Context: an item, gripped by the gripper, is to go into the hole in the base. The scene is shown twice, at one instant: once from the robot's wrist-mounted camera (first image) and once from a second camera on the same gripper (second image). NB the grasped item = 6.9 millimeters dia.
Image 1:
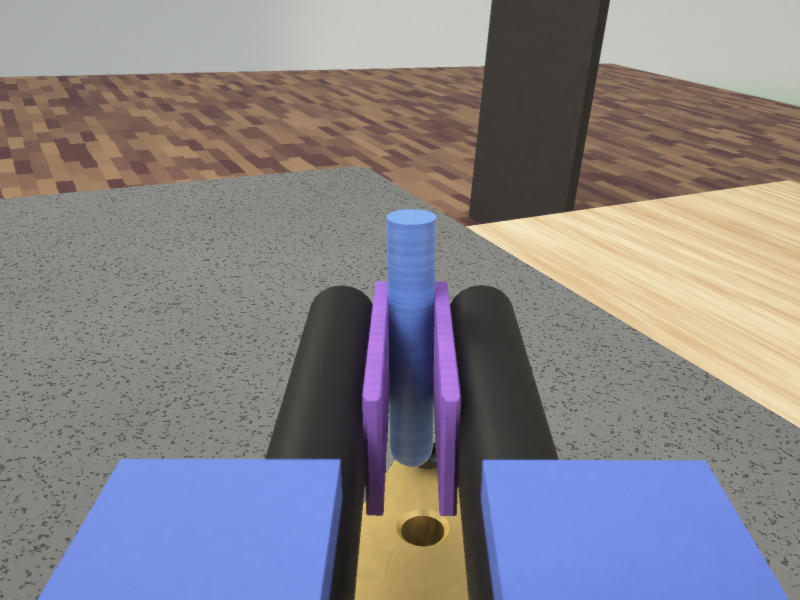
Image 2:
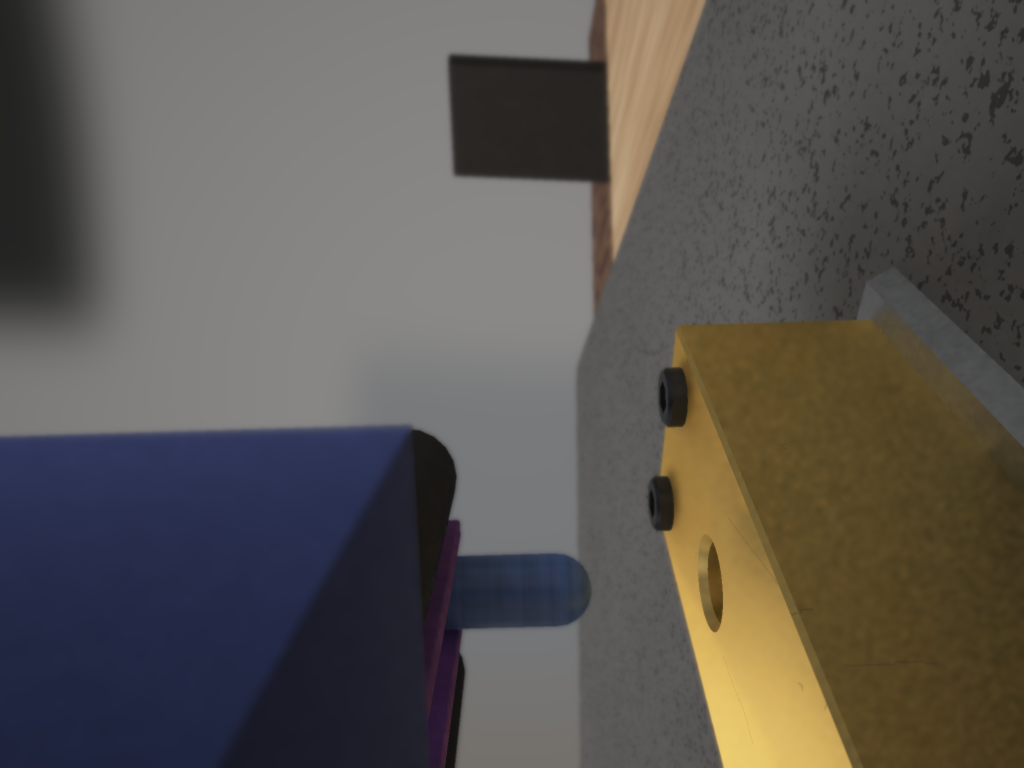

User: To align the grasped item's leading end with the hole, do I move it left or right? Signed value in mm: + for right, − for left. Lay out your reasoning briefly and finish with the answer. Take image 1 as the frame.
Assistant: Tip at (411, 462), hole at (422, 527)
Gap along the axis ≈ 10.5 mm
Pushed straight in, it lands at (411, 513)
Its miss has a component of 11.3 px left
Scale that way ≈ 6.02 px/mm
Offset = 11.3 / 6.02 = 1.9 mm
Final answer: 1.9

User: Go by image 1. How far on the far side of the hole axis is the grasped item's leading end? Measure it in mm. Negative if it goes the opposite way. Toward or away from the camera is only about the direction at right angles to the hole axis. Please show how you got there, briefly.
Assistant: Image 1: tip at (411, 462), hole at (422, 527)
Image 2: tip at (591, 588), hole at (709, 582)
Let g be the gap along the axis, d the offset away from image 1's camera, and s the offset to the right in image 1
s ≈ -1.9 mm
In image 1 it looks 10.0 mm out along the axis: 0.74 g + 0.67 d + 0.01 s = 10.0
In image 2 it looks 11.1 mm out along the axis: 0.97 g + 0.21 d - 0.1 s = 11.1
Solving: g = 10.5 mm, d = 3.3 mm
Final answer: 3.3
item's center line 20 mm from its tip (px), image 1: (411, 354)
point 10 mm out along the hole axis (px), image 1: (423, 477)
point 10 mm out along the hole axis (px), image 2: (600, 585)
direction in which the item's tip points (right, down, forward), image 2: [1.00, -0.03, -0.01]
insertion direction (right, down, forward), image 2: [1.00, -0.03, -0.01]
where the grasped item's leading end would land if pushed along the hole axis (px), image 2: (700, 585)

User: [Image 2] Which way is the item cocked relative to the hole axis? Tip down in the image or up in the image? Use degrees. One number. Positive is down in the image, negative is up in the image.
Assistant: 0

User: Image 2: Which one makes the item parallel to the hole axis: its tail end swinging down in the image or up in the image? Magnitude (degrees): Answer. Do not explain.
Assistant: 0°
